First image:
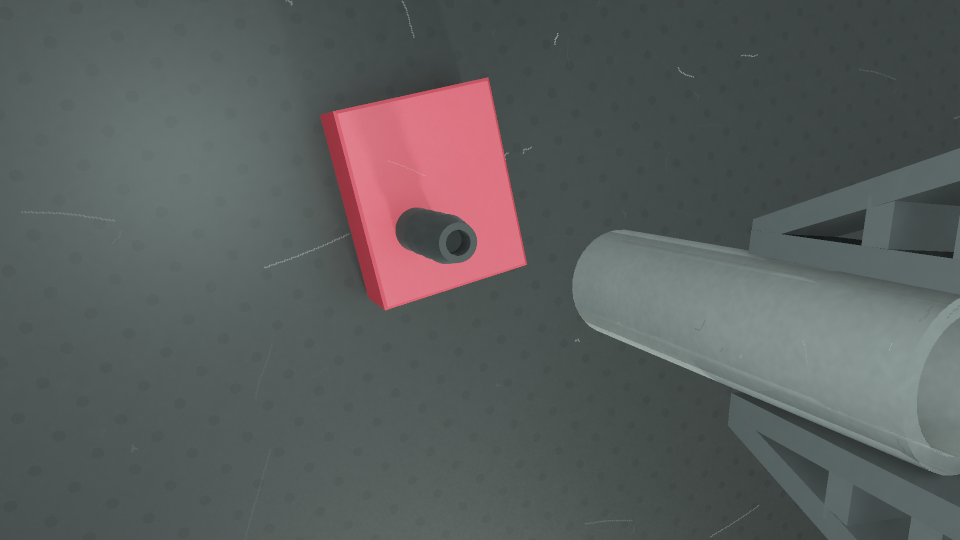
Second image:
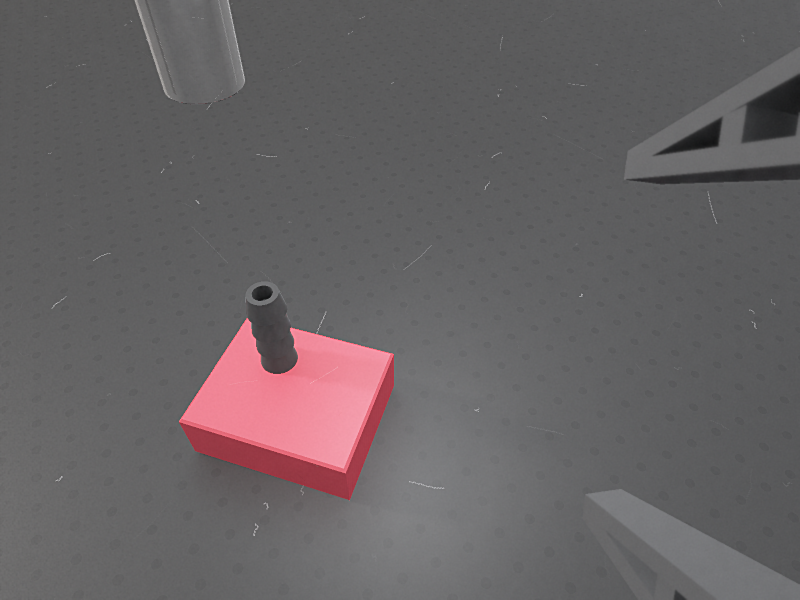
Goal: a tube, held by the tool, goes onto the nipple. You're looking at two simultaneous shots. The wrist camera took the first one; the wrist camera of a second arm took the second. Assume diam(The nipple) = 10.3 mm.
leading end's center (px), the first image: (617, 281)
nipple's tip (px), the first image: (458, 242)
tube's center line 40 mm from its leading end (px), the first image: (907, 366)
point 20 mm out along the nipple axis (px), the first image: (499, 255)
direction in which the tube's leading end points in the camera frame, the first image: [-0.38, -0.15, 0.91]
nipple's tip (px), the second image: (262, 293)
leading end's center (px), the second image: (205, 85)
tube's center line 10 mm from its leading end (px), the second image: (189, 25)
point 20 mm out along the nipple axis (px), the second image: (245, 230)
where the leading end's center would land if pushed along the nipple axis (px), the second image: (261, 298)
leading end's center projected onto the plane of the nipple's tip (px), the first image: (464, 237)
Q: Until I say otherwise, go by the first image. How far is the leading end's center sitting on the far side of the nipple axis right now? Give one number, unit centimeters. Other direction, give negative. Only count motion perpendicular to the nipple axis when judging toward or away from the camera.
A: 0.09
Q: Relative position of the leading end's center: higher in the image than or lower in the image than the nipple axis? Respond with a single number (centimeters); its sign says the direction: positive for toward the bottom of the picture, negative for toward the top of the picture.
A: -0.13
